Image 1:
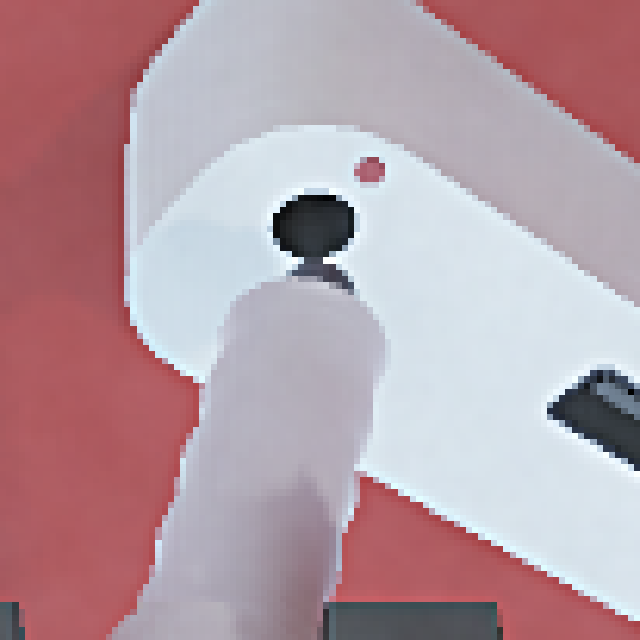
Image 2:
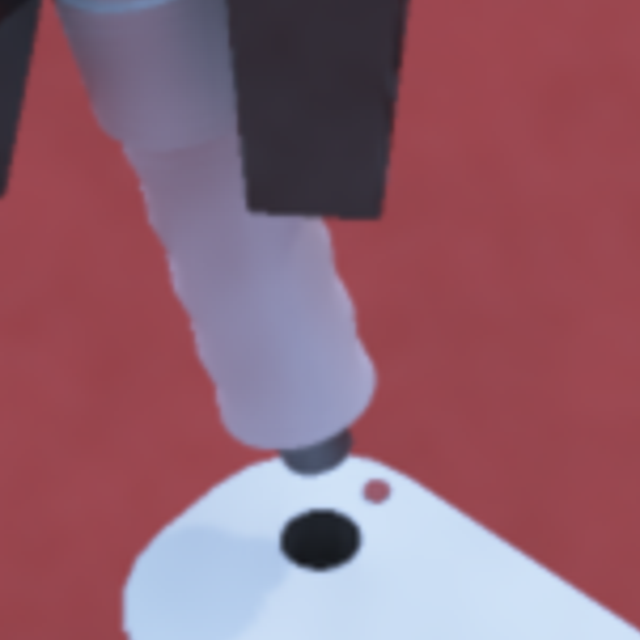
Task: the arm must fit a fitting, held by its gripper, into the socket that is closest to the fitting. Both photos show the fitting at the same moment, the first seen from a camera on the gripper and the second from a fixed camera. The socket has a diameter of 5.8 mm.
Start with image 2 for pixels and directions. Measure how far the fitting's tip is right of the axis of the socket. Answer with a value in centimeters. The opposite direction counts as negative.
0.0
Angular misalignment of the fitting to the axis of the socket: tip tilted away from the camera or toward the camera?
toward
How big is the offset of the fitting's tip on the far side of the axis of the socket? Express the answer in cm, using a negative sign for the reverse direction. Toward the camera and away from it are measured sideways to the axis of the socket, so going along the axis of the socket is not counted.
0.1
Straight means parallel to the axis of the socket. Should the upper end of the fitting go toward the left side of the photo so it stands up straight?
No
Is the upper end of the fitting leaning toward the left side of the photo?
Yes
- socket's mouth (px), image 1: [314, 226]
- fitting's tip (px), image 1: [319, 291]
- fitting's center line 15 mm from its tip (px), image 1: [275, 453]
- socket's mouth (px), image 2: [320, 539]
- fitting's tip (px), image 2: [317, 451]
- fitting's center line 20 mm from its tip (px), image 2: [241, 232]
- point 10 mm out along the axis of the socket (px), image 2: [315, 442]
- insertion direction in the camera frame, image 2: [0.01, 0.67, 0.75]
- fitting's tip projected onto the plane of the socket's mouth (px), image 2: [321, 525]
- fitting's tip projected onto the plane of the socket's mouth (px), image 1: [314, 210]
